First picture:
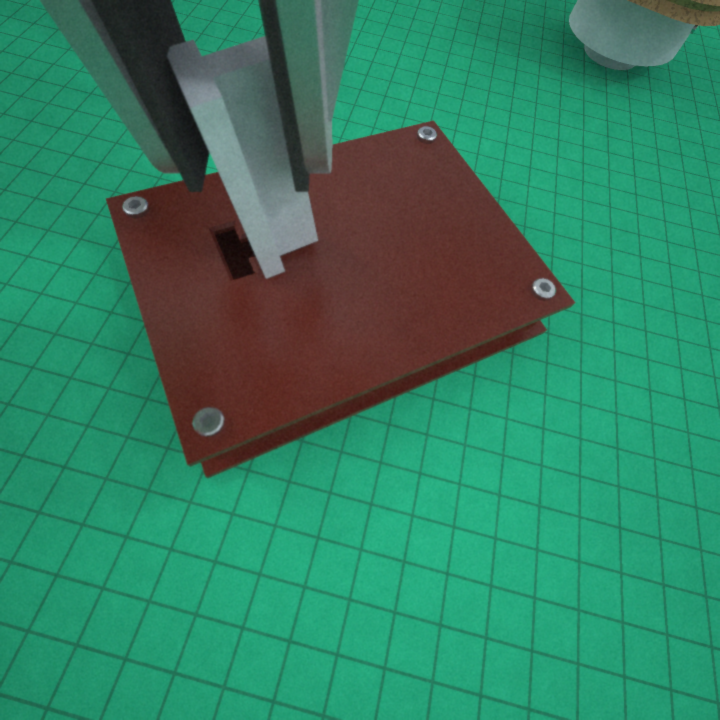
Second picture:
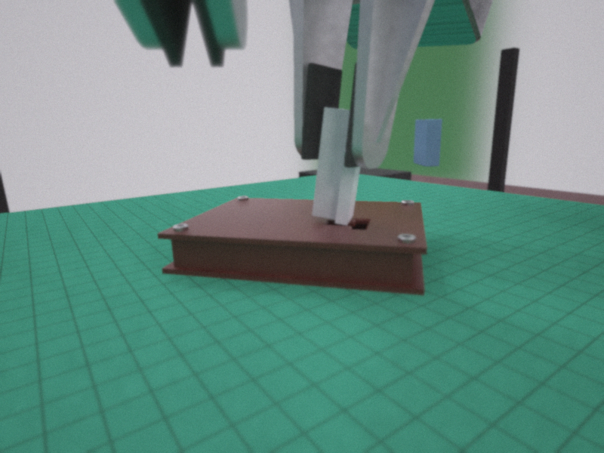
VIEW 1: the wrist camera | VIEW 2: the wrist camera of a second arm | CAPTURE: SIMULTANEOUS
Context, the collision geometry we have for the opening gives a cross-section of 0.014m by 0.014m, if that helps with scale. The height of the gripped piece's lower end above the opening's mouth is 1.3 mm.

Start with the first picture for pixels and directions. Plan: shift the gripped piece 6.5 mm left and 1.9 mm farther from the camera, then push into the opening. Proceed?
No. Tilt the gripped piece's tail end 8° right, pivoting on its lower end. Then make that move, and slide it straight in.
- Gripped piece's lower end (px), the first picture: [284, 243]
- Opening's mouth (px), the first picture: [254, 243]
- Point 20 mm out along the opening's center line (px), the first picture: [237, 165]
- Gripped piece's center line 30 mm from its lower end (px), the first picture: [242, 112]
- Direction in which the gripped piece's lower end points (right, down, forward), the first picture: [0.04, 0.39, 0.92]
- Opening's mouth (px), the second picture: [346, 223]
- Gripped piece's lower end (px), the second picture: [331, 216]
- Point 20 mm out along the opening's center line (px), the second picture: [346, 165]
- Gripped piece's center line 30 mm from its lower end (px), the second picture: [343, 131]
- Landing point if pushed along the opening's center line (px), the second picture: [331, 220]
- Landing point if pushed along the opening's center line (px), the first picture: [285, 247]
